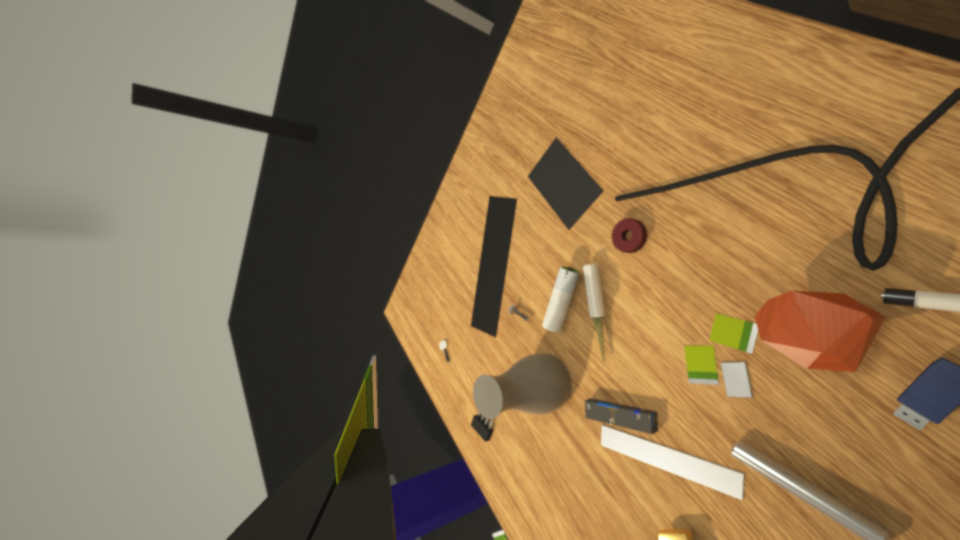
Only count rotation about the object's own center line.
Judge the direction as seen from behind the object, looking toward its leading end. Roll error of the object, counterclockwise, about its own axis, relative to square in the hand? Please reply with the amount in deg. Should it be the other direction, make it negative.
-6

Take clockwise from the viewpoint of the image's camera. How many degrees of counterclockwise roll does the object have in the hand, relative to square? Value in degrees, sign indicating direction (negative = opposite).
-6

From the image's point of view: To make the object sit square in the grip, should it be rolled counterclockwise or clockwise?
Counterclockwise

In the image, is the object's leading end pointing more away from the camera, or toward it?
Away
